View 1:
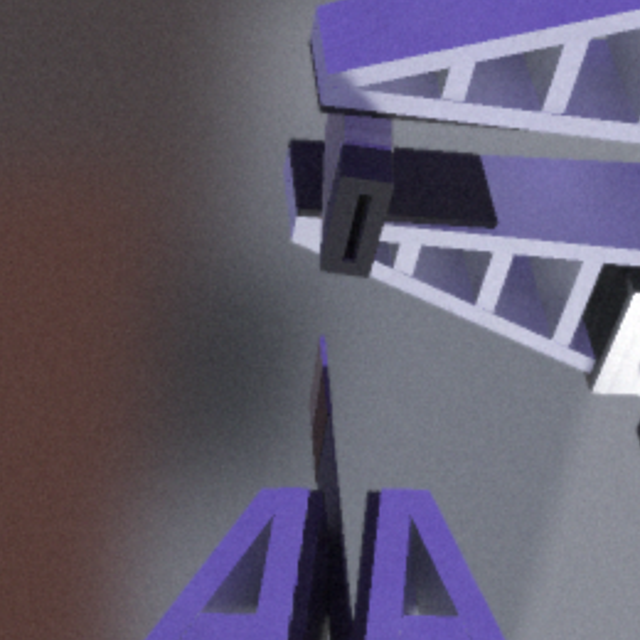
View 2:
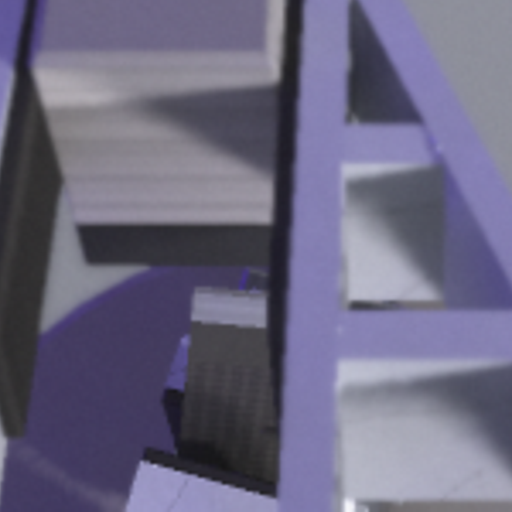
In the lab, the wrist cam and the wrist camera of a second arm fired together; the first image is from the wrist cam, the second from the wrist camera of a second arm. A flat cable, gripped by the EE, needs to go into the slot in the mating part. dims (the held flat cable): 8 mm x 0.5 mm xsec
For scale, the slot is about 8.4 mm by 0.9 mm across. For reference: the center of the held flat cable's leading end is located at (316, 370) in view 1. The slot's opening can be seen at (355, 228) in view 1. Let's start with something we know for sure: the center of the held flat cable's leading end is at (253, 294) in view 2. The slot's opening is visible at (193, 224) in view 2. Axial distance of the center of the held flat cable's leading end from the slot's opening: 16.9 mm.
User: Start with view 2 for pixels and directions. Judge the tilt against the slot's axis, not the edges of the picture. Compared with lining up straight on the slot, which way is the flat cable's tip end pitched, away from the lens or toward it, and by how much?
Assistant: Away from the lens, 3°

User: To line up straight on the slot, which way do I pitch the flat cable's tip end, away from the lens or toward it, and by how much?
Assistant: Toward the lens, 3°

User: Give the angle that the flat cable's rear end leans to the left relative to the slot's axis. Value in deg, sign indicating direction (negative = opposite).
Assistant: 8

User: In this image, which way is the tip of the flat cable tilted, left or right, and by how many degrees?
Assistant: Right, 8 degrees

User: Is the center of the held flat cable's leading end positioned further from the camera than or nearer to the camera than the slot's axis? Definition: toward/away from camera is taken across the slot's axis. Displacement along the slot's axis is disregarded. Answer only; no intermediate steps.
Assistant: further

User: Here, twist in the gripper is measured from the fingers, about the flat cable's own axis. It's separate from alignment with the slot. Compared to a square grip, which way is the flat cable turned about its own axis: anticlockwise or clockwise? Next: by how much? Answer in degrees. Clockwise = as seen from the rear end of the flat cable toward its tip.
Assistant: clockwise, 11°
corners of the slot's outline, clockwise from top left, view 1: (359, 195), (368, 197), (352, 260), (343, 259)
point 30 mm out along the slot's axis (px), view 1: (352, 472)
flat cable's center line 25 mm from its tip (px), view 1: (336, 587)
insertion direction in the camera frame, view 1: [-0.06, -0.67, 0.74]
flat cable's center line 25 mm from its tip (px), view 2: (231, 453)
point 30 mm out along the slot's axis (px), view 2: (226, 411)
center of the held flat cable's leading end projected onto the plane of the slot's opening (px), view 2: (237, 179)
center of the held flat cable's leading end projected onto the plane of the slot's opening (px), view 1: (321, 243)

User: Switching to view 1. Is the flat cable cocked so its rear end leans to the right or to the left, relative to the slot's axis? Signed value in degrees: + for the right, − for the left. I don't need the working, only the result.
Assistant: 5

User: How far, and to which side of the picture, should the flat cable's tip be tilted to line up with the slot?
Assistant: 5° to the right

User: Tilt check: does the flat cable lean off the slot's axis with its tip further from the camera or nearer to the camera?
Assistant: further
